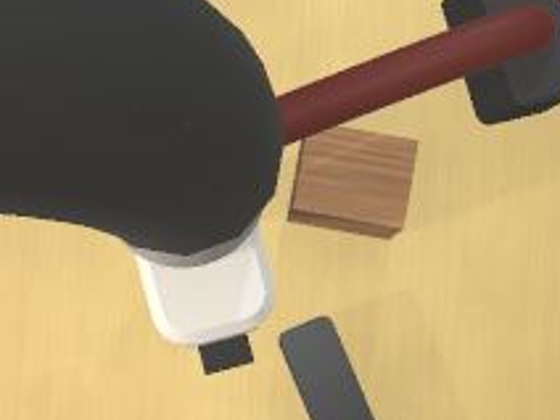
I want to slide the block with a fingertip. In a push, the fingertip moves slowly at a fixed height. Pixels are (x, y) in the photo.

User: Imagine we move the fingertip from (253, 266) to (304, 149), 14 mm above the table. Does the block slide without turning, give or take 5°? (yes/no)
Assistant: no

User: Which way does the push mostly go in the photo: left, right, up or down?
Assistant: up
